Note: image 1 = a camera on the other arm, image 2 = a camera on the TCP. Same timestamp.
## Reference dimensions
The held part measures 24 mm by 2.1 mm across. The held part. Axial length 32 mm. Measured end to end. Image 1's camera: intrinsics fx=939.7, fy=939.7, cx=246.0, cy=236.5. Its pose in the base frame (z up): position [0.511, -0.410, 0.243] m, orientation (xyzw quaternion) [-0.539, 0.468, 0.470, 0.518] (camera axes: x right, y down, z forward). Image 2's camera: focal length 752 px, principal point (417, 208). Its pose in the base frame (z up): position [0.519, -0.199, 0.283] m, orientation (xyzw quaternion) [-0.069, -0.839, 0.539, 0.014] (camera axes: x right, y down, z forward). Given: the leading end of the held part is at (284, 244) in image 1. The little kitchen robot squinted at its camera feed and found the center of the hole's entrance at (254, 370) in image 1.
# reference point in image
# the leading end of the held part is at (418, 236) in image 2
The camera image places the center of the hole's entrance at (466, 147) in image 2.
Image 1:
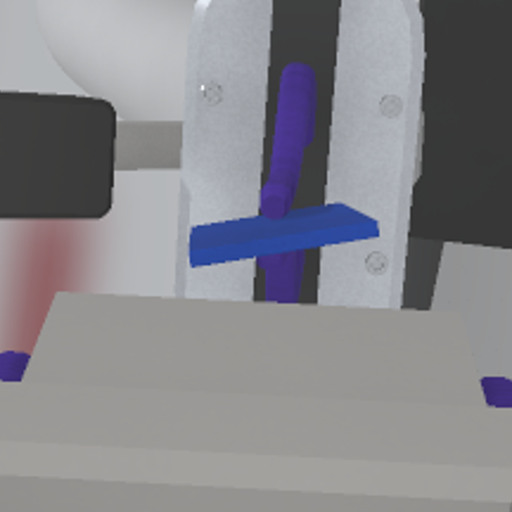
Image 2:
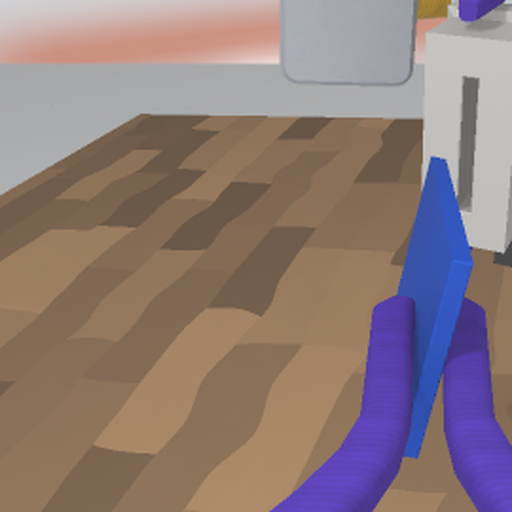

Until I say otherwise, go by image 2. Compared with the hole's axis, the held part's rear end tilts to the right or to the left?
Right
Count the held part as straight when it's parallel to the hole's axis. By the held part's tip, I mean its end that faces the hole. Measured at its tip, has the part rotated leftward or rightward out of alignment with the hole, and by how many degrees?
Leftward, 23°
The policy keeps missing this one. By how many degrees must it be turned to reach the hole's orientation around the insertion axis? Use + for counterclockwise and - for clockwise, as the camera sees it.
11°
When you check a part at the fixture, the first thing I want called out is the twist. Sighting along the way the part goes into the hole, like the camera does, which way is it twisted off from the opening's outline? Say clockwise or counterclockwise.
clockwise
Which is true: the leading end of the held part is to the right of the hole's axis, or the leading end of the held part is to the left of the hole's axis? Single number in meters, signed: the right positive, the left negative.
0.0016
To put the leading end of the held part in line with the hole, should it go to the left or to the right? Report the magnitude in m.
0.0016 m left
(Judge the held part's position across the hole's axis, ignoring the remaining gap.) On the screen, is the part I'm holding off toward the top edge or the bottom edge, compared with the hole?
bottom
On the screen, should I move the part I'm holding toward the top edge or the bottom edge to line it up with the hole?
top
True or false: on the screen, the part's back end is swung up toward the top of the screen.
True
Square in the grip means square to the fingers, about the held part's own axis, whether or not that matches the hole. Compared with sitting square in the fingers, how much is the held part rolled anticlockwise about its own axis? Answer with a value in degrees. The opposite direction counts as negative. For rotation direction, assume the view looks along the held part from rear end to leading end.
-13
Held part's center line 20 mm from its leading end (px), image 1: (272, 228)
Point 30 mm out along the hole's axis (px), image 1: (261, 223)
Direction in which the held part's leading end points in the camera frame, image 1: [0.05, 0.11, -0.99]
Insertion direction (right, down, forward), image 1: [-0.04, 0.49, -0.87]
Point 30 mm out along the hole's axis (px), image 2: (402, 221)
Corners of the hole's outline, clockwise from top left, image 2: (463, 77), (478, 79), (470, 213), (456, 210)
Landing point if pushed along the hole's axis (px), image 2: (475, 165)
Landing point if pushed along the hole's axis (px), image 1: (283, 385)
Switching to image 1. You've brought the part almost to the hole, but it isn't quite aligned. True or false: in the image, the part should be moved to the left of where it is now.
True
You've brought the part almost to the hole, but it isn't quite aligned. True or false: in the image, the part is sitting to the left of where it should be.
False
